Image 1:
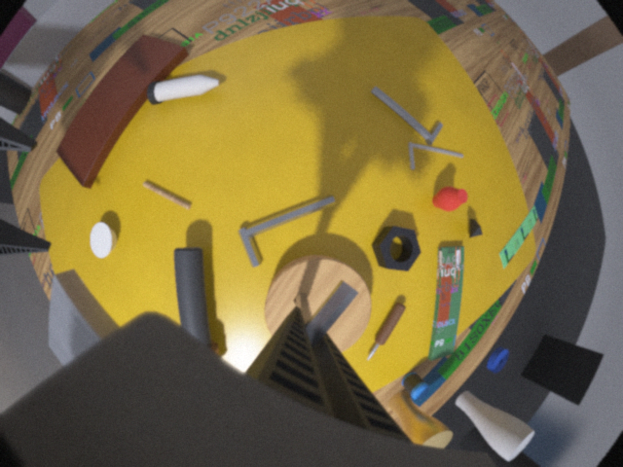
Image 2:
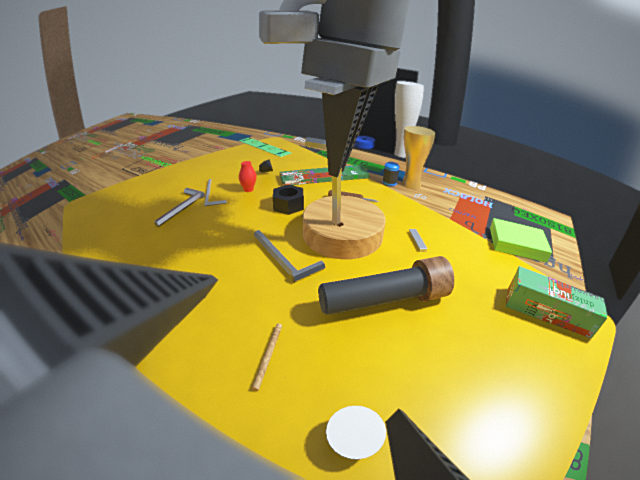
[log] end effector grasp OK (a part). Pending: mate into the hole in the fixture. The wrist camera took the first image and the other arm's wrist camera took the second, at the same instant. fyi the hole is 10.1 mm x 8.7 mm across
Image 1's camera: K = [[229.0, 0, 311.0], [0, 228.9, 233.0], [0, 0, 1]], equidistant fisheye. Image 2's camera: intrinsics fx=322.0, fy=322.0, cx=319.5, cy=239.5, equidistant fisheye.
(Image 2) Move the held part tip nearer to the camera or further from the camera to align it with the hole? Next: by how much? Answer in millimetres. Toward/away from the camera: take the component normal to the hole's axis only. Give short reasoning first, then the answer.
Image 2: tip at (336, 222), hole at (338, 223)
Image 1: tip at (302, 297), hole at (300, 300)
Let g be the gap along the axis, d the offset away from image 2's camera, and s the offset to the right in image 2
s ≈ -2.8 mm
In image 2 it looks 1.5 mm out along the axis: 0.84 g + 0.55 d = 1.5
In image 1 it looks 2.0 mm across the axis (right is positive): 0.86 d - 0.51 s = 2.0
Solving: g = 1.4 mm, d = 0.7 mm
So: 0.7 mm nearer
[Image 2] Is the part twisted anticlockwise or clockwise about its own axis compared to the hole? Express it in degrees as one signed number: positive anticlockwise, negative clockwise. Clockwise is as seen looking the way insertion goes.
-4
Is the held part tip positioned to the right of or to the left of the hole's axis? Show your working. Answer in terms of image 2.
Tip at (336, 222), hole at (338, 223)
Gap along the axis ≈ 1.4 mm
Pushed straight in, it lands at (336, 223)
Its miss has a component of 2.7 px to the left
Scale that way ≈ 0.96 px/mm
Offset = 2.7 / 0.96 = 2.8 mm
So: Left
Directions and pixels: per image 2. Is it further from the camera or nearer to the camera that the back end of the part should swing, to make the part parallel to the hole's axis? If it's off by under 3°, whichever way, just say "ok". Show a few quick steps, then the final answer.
If it were straight, the part would be seen about 57° from end-on
It's seen about 53° from end-on
Its back end leans 57 - 53 = 4° nearer to the camera, so its tip points further from the camera
So: Further
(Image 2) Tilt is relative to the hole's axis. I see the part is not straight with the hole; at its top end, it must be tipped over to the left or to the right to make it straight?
It must be tipped to the right.
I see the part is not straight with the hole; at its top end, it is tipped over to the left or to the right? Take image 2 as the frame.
It is tipped to the left.
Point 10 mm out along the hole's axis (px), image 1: (301, 303)
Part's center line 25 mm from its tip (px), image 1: (303, 305)
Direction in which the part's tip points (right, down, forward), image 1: [-0.06, 0.06, 1.00]
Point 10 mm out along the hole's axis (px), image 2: (339, 215)
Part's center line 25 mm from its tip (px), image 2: (336, 201)
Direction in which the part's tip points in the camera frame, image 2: [0.02, 0.77, 0.64]
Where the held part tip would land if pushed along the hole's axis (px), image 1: (301, 297)
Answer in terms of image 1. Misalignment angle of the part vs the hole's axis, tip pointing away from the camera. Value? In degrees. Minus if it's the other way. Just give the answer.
+4
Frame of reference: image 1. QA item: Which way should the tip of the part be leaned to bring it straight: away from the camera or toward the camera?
The tip should be leaned 4° toward the camera.
